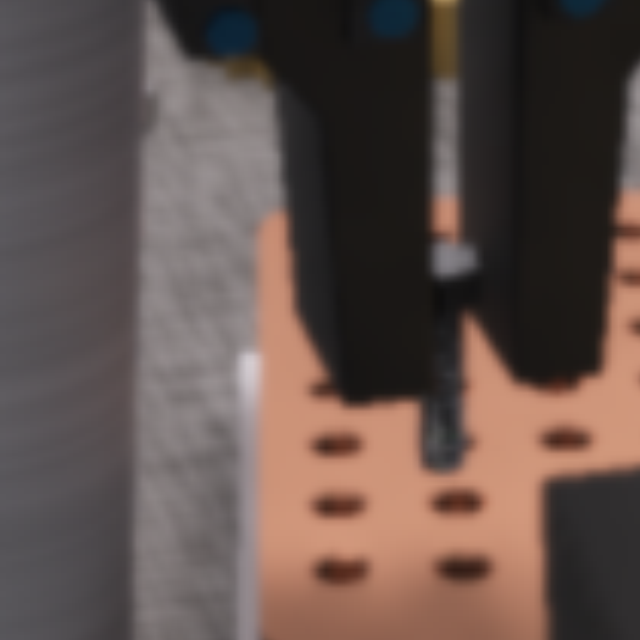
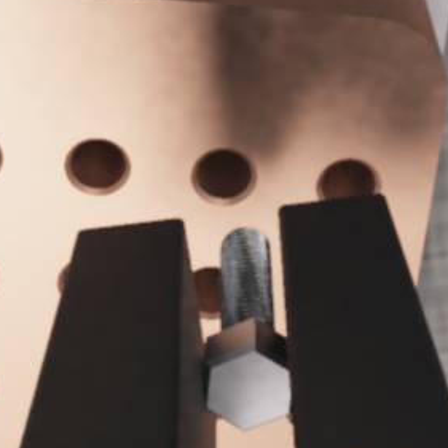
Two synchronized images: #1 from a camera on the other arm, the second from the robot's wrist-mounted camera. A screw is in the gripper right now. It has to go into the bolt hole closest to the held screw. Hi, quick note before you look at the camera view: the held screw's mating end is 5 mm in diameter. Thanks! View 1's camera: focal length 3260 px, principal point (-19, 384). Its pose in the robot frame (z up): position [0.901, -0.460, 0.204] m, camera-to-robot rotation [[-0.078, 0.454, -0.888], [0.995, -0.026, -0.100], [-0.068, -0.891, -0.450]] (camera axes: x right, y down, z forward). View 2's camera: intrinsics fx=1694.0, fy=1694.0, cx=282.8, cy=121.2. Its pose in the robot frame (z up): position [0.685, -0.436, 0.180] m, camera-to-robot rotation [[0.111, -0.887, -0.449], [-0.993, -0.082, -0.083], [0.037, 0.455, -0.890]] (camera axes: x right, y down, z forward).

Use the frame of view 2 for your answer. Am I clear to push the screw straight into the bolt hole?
Not yet. Shift the screw 1.9 mm left and 1.4 mm toward the camera. Then slide it straight in.
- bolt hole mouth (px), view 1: (463, 565)
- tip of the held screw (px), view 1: (442, 464)
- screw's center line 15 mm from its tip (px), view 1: (442, 336)
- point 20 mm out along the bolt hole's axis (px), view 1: (462, 396)
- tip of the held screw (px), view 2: (245, 247)
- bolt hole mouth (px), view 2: (224, 177)
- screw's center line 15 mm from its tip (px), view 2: (248, 333)
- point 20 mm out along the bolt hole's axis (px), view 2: (225, 283)
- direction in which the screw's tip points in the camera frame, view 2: [-0.04, -0.43, 0.90]
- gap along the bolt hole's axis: 11.5 mm
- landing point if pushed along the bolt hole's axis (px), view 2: (243, 188)
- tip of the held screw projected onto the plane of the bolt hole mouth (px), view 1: (442, 560)
